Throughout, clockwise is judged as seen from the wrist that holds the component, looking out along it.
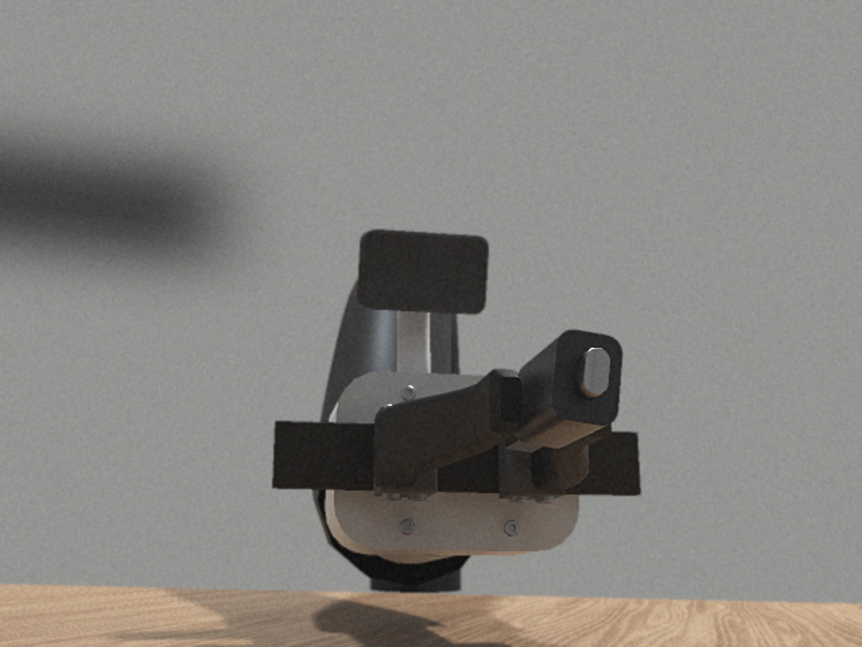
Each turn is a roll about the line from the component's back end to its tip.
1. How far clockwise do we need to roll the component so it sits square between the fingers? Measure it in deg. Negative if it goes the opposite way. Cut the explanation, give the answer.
+7

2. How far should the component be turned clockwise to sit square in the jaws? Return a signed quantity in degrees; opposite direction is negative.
+7
